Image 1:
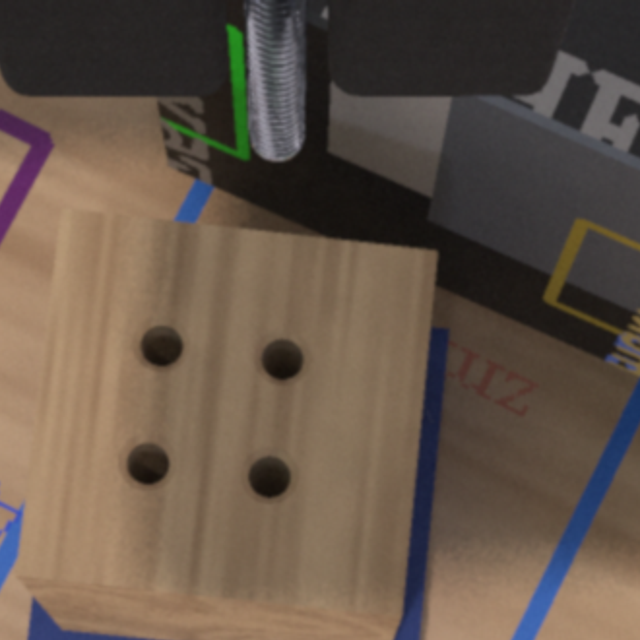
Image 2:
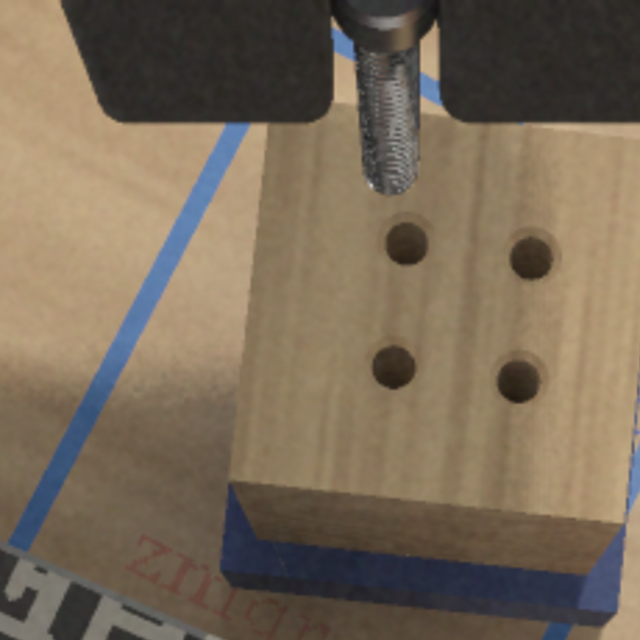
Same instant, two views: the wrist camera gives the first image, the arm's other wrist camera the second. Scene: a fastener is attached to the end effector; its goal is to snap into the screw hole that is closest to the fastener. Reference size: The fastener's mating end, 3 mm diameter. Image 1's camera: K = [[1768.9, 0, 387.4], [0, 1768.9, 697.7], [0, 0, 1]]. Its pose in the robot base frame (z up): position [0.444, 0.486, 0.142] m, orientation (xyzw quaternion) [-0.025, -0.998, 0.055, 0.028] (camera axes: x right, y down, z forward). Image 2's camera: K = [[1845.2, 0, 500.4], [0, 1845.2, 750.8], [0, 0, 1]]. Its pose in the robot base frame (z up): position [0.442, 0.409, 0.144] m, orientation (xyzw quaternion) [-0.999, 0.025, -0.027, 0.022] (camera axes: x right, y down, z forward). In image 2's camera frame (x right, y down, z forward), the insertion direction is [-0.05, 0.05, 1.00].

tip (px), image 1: x=276, y=136
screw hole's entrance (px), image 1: x=282, y=357
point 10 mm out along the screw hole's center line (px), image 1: x=281, y=314
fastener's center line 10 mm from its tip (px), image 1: x=276, y=50
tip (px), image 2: x=391, y=170
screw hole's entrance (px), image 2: x=393, y=365
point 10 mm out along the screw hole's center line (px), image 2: x=393, y=328
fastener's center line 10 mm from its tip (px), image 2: x=388, y=93
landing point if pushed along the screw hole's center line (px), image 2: x=394, y=364
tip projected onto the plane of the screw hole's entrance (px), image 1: x=281, y=357
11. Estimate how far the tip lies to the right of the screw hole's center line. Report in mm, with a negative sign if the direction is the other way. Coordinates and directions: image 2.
0.0
